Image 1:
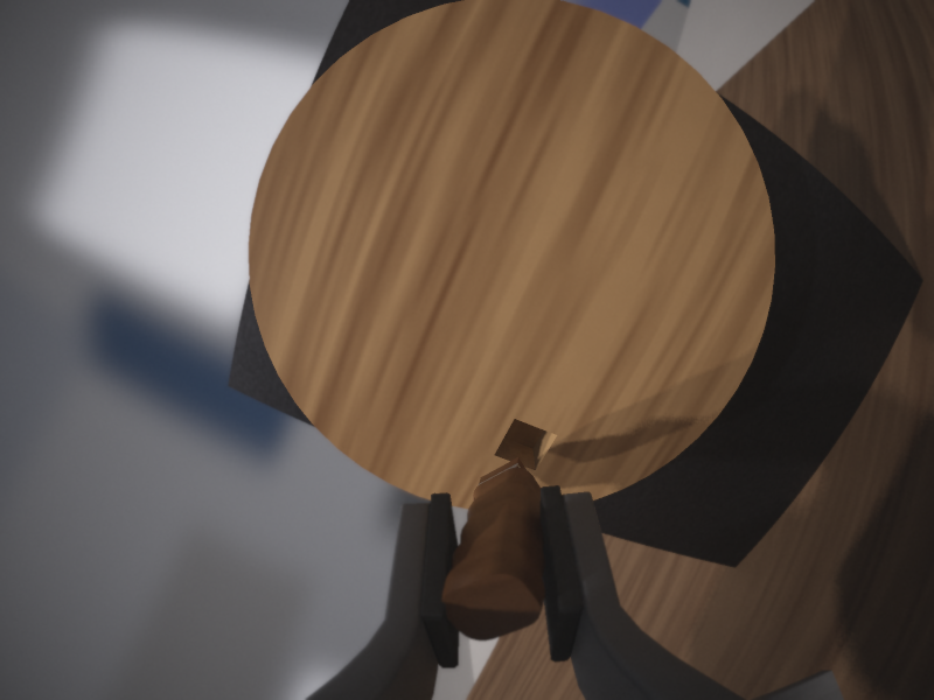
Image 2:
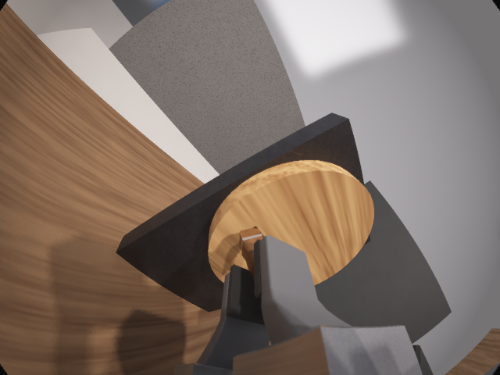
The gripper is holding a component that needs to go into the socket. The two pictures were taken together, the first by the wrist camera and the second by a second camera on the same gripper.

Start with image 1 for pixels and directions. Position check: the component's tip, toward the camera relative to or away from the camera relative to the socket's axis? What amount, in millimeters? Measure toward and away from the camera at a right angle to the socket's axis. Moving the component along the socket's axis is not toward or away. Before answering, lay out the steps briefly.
Image 1: tip at (511, 480), socket at (525, 445)
Image 2: tip at (246, 234), socket at (251, 236)
Let g be the gap along the axis, d the offset away from image 1's camera, and s the offset to the right in image 1
s ≈ -2.6 mm
In image 1 it looks 5.4 mm out along the axis: 0.55 g + 0.84 d + 0.03 s = 5.4
In image 2 it looks -1.1 mm out along the axis: 0.71 g - 0.45 d + 0.54 s = -1.1
Solving: g = 3.2 mm, d = 4.4 mm
=> 4.4 mm away

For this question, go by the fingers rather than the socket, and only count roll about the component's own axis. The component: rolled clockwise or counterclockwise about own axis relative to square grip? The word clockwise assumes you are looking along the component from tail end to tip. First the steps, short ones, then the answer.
Across its tip, its midline runs from (498, 487) to (525, 472)
Square in the fingers, that would run from (495, 480) to (527, 479)
So it's rolled about 29° counterclockwise
=> Counterclockwise

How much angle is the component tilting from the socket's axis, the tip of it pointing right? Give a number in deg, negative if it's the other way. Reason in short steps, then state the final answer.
Tip at (511, 480)
30 mm back along its center line: (492, 595)
If it were straight, that would be at (515, 636)
The difference has a component of 19.4 px left
At about 9.33 px/mm, that's 19.4 / 9.33 = 2.1 mm
Its tail end leans asin(2.1 / 30) = 4° that way, so its tip points right
=> 4

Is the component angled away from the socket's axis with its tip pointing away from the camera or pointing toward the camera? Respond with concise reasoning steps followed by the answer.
If it were straight, the component would be seen about 38° from end-on
It's seen about 25° from end-on
Its tail end leans 38 - 25 = 13° toward the camera, so its tip points away from the camera
=> Away

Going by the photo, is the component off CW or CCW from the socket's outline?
It's off 32° CW.

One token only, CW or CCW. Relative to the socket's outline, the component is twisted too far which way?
CW
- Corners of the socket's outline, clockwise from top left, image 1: (514, 418), (557, 435), (535, 470), (494, 455)
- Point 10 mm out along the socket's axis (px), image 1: (528, 482)
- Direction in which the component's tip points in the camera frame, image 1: [0.15, -0.14, 0.98]
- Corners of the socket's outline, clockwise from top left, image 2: (238, 234), (255, 225), (264, 237), (248, 245)
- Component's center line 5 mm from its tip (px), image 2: (251, 243)
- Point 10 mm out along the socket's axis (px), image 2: (255, 255)
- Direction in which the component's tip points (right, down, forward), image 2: [-0.36, -0.52, 0.78]
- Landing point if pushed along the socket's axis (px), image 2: (245, 228)
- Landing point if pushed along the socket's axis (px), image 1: (511, 468)
